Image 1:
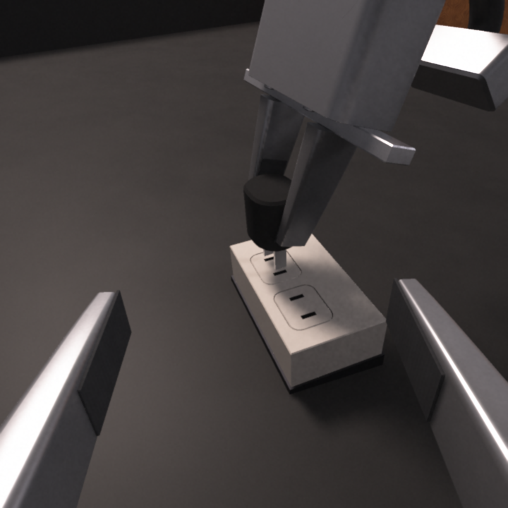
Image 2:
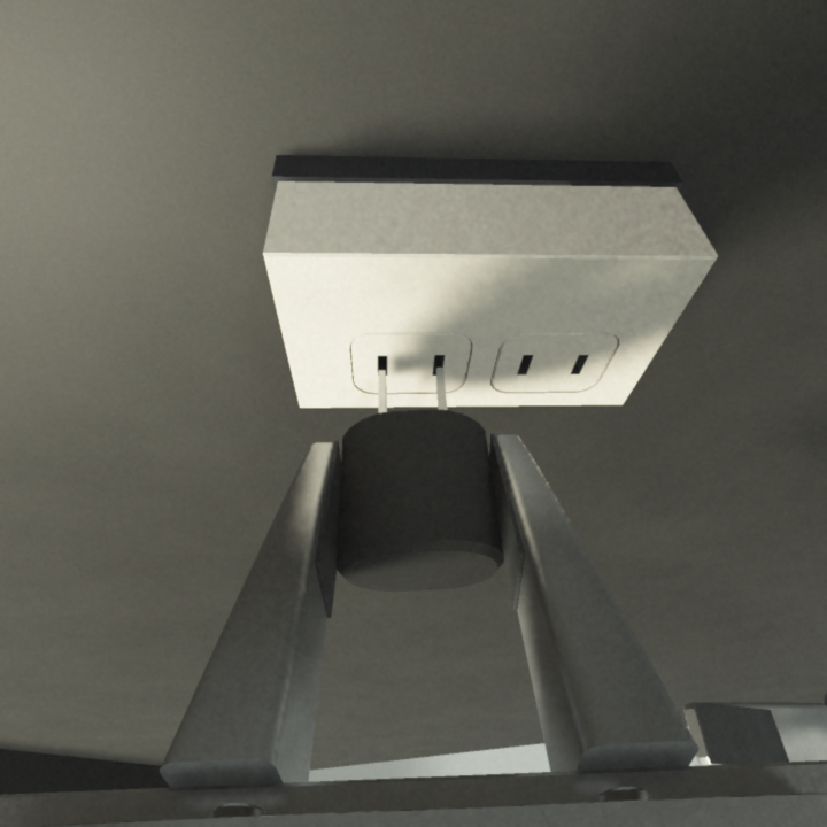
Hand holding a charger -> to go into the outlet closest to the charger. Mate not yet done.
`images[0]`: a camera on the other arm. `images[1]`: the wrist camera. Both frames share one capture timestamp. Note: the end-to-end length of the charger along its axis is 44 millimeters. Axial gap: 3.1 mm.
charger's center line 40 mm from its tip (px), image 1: [272, 193]
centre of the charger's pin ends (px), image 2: [411, 376]
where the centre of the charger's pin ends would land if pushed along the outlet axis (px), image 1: [275, 265]
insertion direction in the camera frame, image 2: [-0.04, -0.81, 0.59]
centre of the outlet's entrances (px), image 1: [275, 265]
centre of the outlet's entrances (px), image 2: [410, 365]
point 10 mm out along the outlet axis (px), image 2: [412, 401]
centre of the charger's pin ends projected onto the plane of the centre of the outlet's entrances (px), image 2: [410, 366]
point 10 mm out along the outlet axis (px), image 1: [274, 250]
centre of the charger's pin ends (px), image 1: [274, 260]
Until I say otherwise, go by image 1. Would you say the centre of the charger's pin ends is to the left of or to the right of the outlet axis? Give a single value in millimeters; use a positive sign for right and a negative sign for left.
-0.1
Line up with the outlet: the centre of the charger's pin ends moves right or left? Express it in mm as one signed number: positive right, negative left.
0.1
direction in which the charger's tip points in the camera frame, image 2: [-0.04, -0.81, 0.59]
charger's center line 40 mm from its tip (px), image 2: [419, 553]
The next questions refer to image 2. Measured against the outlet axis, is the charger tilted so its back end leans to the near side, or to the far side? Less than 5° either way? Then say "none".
none
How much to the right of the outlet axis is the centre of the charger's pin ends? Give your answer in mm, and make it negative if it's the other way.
0.0
